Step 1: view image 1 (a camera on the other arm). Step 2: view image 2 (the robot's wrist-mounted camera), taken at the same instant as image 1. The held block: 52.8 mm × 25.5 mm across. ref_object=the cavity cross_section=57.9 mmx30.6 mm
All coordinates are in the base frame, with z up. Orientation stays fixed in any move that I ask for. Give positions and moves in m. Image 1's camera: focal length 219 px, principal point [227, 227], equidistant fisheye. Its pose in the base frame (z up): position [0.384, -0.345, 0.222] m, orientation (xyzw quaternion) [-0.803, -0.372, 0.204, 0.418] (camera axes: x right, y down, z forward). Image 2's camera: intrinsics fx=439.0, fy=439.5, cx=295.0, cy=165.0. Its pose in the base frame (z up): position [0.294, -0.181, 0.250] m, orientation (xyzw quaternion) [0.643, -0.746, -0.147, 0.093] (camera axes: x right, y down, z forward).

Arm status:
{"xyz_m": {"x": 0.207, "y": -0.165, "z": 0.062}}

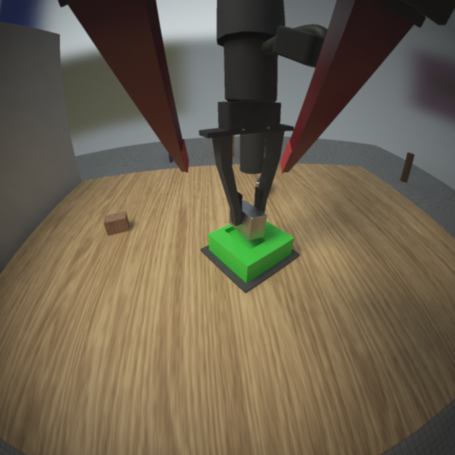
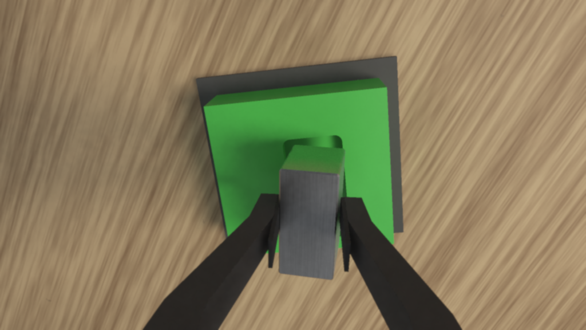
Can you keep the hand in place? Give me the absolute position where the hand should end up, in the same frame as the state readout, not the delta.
{"x": 0.207, "y": -0.165, "z": 0.062}
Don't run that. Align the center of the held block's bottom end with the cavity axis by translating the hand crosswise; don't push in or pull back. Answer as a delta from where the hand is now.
{"x": -0.001, "y": 0.000, "z": 0.000}
